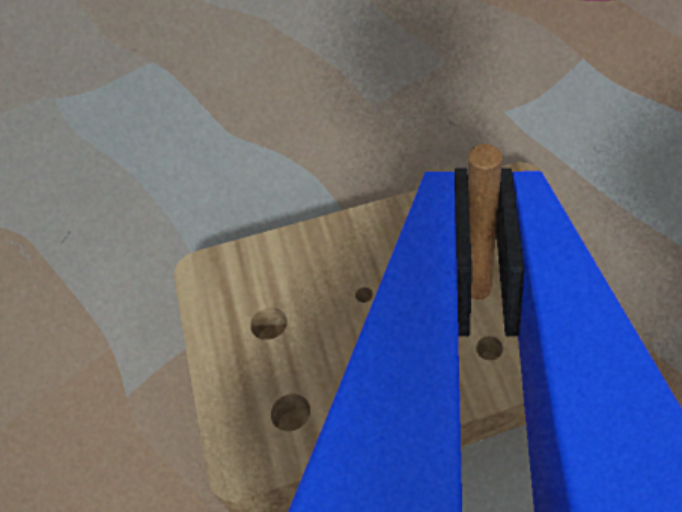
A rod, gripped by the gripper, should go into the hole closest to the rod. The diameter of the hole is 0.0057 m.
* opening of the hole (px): (489, 347)
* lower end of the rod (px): (478, 289)
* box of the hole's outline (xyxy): [476, 335, 502, 359]
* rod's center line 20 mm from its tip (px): (481, 222)
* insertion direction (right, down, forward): [0.01, 0.60, 0.80]
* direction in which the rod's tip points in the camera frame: [0.01, 0.60, 0.80]
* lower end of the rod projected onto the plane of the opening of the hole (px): (474, 360)
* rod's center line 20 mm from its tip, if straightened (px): (482, 222)
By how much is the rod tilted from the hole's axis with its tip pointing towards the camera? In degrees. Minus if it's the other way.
0
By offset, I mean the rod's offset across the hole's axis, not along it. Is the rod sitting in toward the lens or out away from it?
in
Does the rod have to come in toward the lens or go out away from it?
out
